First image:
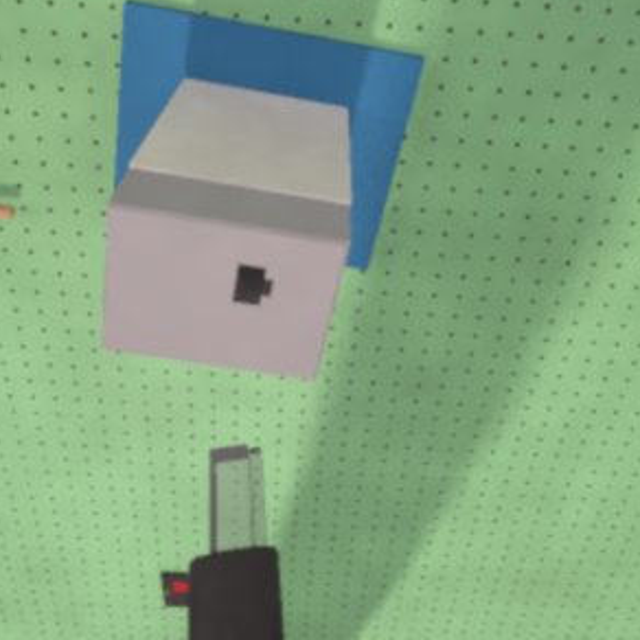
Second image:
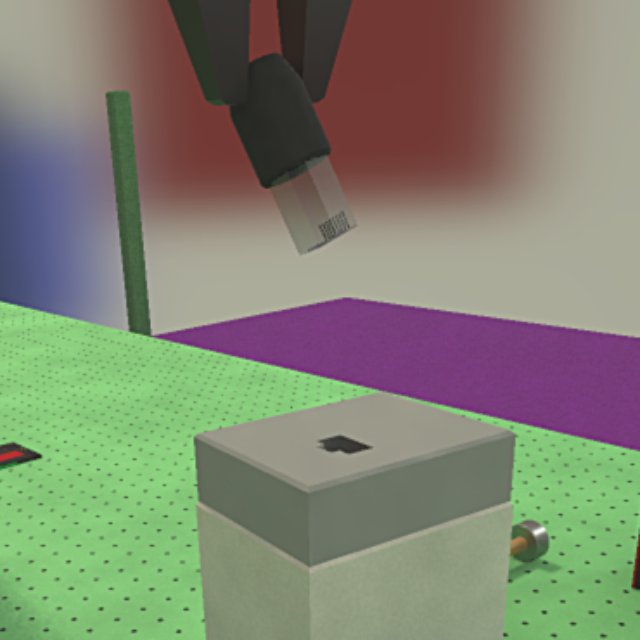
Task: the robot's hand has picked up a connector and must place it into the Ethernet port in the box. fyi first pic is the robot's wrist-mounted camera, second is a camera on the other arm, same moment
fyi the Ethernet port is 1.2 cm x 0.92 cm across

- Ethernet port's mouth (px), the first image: (249, 285)
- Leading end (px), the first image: (231, 453)
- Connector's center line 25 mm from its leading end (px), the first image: (236, 633)
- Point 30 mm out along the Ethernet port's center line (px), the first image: (229, 385)
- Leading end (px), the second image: (328, 241)
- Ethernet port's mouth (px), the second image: (344, 444)
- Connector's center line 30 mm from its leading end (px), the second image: (265, 97)
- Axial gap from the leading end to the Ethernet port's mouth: 43.4 mm
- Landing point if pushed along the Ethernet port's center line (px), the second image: (330, 445)
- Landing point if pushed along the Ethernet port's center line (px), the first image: (259, 291)
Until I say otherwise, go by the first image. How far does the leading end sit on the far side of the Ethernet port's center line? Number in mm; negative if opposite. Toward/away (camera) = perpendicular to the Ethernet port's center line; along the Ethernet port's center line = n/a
1.6
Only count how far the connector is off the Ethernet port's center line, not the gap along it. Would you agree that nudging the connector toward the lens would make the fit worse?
No
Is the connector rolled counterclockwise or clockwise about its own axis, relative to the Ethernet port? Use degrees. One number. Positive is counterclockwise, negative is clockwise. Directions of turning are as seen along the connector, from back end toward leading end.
10.6
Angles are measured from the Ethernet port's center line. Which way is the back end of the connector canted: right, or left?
It's canted right.
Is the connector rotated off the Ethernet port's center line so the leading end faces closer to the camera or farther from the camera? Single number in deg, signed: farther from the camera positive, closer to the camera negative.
-22.7
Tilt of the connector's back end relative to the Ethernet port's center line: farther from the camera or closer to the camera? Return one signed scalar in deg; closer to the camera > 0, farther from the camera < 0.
-22.7
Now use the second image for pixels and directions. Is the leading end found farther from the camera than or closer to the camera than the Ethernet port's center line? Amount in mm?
Closer, 0.4 mm
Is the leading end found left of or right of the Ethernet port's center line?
Left
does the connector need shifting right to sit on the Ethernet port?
yes
